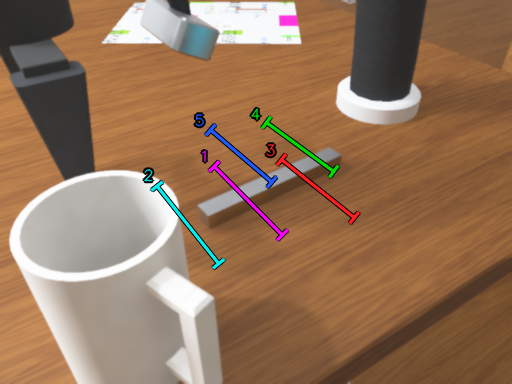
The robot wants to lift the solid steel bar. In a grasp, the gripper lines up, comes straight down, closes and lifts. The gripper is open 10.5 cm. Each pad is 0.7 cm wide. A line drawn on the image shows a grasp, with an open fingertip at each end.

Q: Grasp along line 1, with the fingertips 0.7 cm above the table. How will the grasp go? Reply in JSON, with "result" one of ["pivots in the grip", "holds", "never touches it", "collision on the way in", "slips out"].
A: {"result": "holds"}
